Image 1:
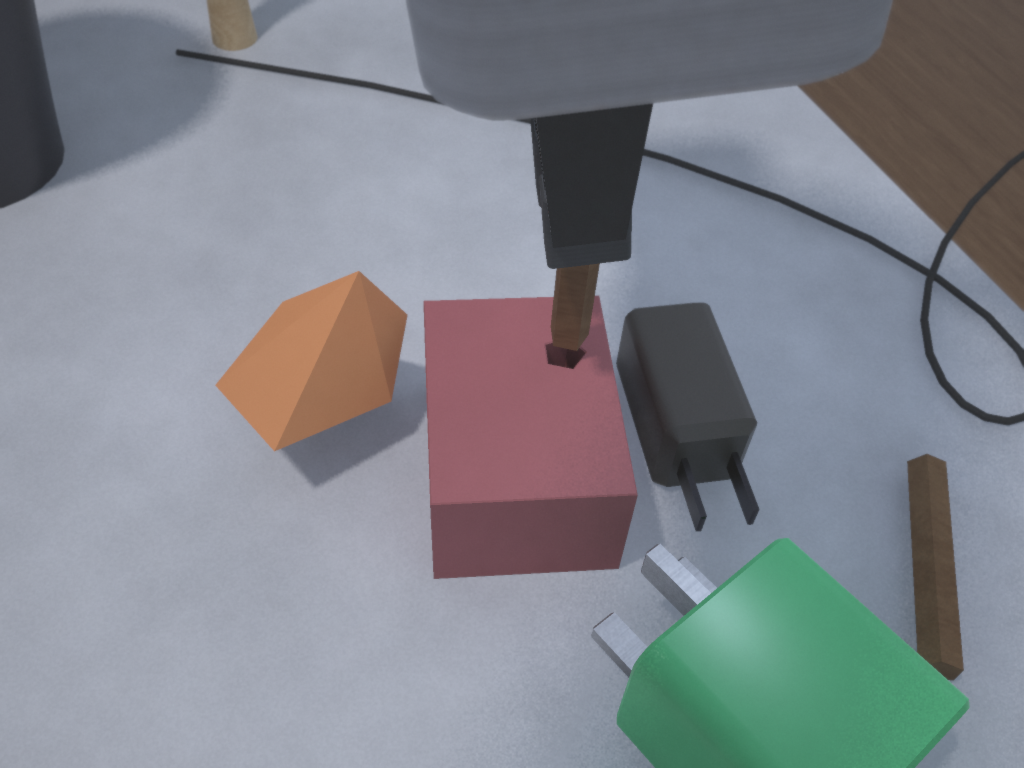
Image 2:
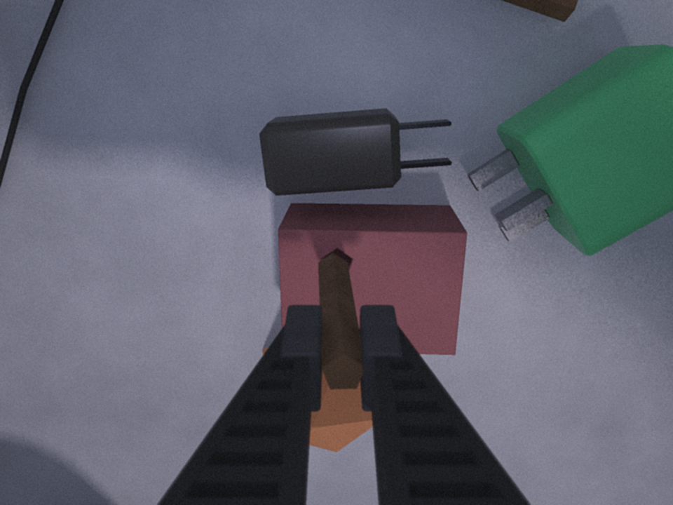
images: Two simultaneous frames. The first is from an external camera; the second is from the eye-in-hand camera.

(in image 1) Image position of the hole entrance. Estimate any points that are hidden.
(564, 352)

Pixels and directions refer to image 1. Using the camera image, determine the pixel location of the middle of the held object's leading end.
(568, 335)

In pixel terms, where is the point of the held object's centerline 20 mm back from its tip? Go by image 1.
(575, 280)

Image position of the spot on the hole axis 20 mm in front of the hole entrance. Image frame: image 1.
(571, 293)

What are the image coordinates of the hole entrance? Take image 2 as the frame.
(337, 263)

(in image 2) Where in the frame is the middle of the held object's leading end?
(332, 267)

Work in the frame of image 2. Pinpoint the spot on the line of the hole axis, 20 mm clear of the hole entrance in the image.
(334, 289)

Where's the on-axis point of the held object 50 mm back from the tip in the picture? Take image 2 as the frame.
(341, 356)

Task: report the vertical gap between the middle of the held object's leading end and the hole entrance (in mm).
4.8 mm

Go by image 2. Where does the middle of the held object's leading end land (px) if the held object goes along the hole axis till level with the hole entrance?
(333, 261)

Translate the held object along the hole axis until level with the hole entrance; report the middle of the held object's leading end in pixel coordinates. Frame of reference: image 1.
(566, 348)

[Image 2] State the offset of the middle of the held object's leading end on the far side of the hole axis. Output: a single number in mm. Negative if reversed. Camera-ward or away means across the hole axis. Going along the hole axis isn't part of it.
-0.6

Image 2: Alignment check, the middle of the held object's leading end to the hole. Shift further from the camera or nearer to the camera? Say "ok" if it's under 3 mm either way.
ok

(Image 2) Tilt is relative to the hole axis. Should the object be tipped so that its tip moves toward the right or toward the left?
Its tip should move toward the right.

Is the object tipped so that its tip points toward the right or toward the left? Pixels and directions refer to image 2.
Its tip points toward the left.
